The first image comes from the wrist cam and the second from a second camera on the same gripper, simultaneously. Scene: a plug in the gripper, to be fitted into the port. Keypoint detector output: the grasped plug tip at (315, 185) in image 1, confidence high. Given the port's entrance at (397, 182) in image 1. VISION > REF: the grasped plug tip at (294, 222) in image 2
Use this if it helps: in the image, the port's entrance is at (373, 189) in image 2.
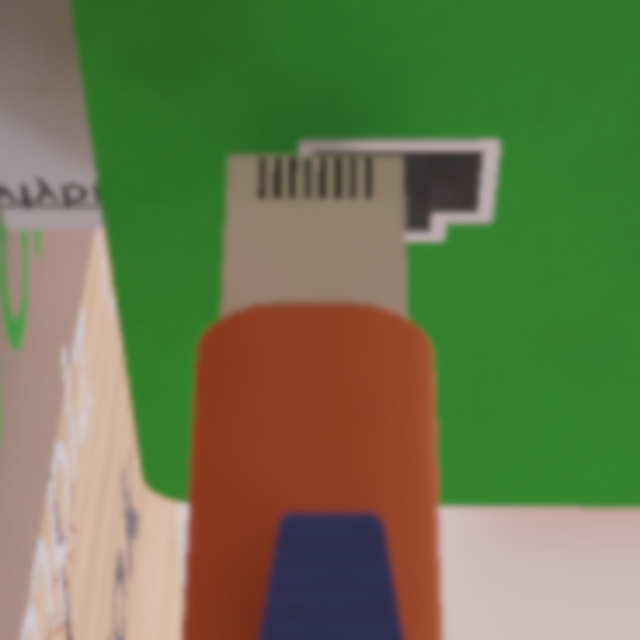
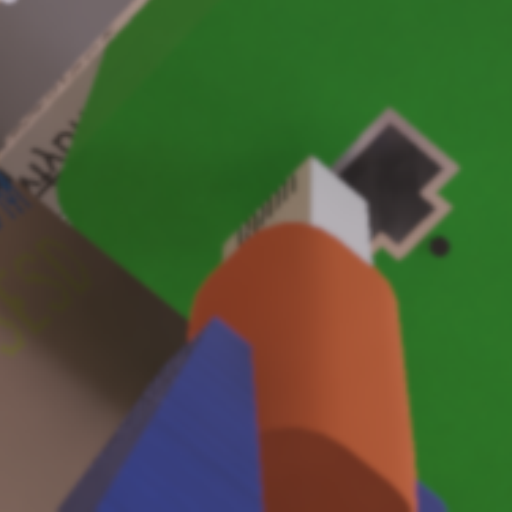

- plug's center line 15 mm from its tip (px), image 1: (314, 367)
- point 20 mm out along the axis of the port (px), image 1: (403, 419)
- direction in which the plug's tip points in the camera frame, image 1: [0.04, -0.80, 0.59]
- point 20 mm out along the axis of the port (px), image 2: (385, 304)
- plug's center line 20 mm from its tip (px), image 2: (293, 347)
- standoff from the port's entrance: 4 mm
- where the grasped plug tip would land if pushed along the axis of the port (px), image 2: (295, 201)
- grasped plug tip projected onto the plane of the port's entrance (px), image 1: (316, 139)
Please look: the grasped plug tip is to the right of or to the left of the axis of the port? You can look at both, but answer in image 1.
left
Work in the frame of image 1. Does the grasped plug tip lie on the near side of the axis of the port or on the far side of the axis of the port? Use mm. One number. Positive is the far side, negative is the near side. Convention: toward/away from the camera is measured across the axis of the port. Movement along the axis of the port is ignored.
-5
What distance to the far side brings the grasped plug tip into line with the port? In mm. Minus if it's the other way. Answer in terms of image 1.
5
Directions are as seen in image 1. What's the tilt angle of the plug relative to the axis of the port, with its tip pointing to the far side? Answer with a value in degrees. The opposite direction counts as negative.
0.0
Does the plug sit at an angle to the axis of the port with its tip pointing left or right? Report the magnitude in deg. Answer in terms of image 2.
0.0 deg
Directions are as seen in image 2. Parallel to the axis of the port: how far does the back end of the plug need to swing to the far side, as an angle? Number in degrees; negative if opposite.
0.0
